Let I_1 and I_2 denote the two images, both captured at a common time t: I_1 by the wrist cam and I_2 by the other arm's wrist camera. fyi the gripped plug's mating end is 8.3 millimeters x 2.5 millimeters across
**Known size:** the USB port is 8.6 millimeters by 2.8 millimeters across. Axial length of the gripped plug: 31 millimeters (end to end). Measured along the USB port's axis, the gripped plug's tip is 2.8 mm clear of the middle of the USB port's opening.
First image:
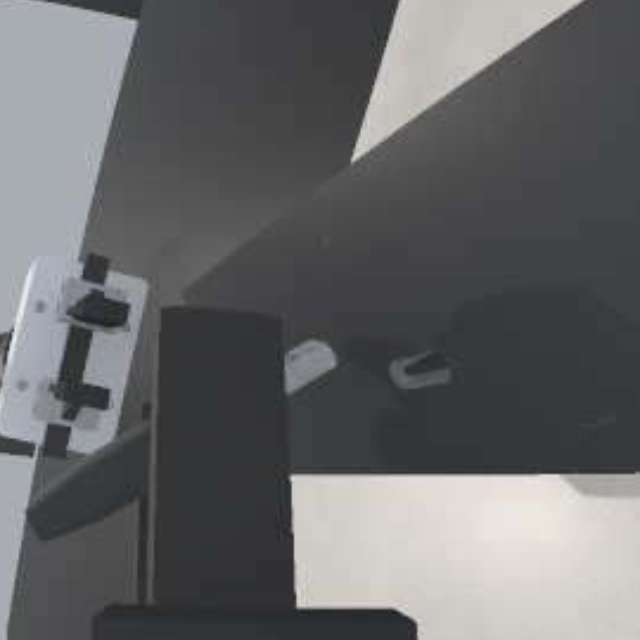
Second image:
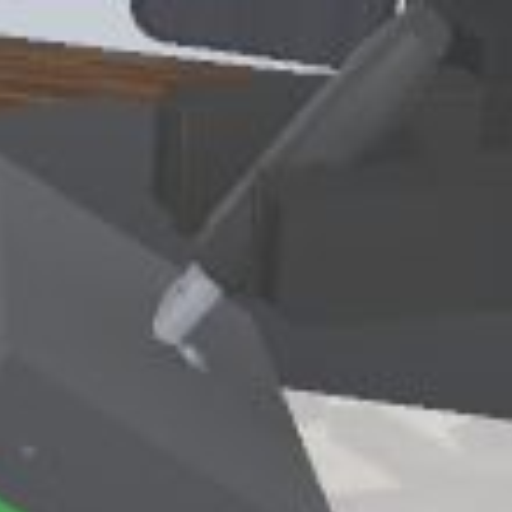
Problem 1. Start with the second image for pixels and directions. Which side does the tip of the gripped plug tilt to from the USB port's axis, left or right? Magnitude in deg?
left, 9 degrees
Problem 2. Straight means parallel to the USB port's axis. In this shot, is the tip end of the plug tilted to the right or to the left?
It's tilted to the left.
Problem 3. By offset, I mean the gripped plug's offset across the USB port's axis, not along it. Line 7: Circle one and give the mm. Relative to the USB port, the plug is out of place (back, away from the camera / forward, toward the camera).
Forward, toward the camera, 9.6 mm
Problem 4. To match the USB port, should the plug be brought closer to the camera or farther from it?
Farther
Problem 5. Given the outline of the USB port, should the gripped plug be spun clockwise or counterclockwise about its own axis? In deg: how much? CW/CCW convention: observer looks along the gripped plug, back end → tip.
counterclockwise, 4 degrees
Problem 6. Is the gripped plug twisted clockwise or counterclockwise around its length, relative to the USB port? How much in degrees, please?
clockwise, 4 degrees
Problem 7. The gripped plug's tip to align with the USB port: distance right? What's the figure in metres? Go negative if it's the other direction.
0.0030
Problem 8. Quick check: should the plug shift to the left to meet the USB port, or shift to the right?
It should shift to the right.
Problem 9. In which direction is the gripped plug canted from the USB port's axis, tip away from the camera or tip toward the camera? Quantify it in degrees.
away, 18 degrees
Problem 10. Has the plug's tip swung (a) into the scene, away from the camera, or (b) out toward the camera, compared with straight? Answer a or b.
a
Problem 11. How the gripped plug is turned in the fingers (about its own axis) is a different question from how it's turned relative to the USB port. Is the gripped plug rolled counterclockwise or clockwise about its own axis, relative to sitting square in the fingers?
clockwise
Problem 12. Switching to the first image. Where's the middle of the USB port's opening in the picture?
(418, 371)
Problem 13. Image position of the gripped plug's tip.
(324, 351)
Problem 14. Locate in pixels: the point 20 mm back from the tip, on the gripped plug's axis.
(141, 459)
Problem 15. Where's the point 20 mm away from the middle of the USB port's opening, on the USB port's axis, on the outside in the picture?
(221, 475)
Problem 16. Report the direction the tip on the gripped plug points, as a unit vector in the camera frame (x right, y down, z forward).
[0.86, -0.51, -0.03]
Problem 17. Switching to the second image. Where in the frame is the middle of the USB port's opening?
(192, 356)
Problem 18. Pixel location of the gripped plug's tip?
(170, 320)
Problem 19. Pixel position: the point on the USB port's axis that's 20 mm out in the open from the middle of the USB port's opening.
(324, 143)
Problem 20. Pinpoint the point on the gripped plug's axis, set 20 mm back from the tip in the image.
(331, 138)
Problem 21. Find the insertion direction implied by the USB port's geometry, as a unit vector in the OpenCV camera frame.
[-0.55, 0.79, 0.28]
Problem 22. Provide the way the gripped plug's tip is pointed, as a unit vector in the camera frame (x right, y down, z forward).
[-0.65, 0.56, 0.52]
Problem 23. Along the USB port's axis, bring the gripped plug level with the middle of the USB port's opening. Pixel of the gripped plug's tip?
(151, 350)
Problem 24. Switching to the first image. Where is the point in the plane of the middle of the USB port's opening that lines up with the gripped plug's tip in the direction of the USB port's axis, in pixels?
(347, 340)
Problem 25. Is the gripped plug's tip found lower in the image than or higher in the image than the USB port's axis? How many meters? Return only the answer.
higher, 0.0054 m
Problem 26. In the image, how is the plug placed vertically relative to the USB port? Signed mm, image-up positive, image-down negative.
+5.4 mm
